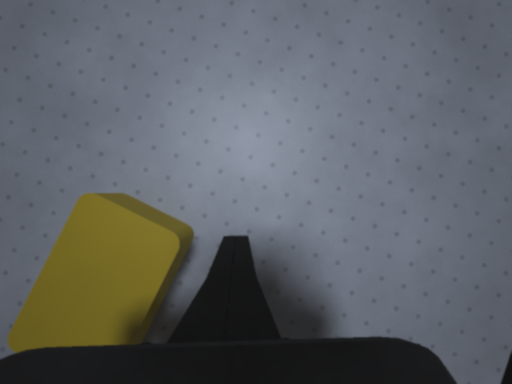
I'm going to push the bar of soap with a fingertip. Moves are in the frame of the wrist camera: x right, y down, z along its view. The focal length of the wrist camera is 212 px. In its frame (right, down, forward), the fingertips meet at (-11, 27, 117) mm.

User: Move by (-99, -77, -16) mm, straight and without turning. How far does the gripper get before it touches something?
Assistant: All the way
